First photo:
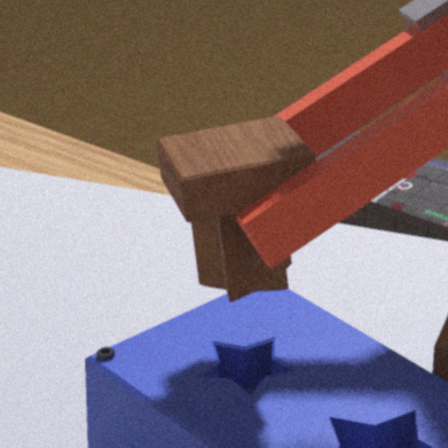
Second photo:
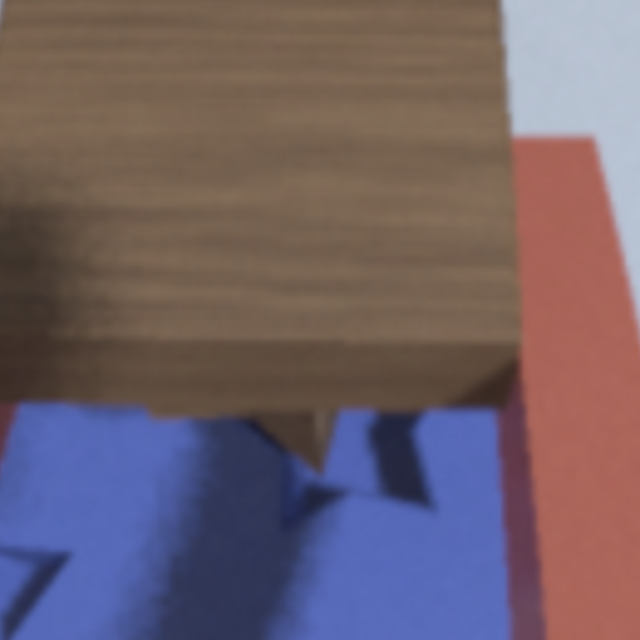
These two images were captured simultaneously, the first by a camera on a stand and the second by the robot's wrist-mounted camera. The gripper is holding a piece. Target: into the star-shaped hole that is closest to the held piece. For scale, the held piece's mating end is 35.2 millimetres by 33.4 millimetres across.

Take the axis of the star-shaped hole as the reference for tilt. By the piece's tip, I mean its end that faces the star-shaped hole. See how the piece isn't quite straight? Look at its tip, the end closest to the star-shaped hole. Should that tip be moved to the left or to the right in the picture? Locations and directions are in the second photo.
Right
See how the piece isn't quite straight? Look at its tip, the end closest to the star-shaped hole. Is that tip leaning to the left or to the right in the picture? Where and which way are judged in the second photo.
Left
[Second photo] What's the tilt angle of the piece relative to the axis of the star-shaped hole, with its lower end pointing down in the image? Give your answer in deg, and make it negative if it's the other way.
4.7
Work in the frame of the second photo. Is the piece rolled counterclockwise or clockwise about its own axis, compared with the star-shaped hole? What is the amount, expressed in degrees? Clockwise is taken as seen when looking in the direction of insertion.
26.4° clockwise
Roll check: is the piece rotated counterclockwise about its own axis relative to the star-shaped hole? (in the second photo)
No
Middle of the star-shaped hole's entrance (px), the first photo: (246, 363)
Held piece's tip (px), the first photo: (250, 282)
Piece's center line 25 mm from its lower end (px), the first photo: (242, 219)
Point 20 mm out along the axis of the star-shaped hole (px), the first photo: (247, 317)
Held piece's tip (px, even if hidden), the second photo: (280, 345)
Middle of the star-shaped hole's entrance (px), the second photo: (341, 420)
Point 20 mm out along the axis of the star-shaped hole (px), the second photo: (315, 379)
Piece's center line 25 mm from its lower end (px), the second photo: (264, 246)
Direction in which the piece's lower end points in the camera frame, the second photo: [0.09, 0.52, 0.85]
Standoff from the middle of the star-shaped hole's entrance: 36 mm
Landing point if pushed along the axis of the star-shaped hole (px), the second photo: (333, 424)
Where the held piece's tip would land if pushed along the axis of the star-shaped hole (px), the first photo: (248, 364)
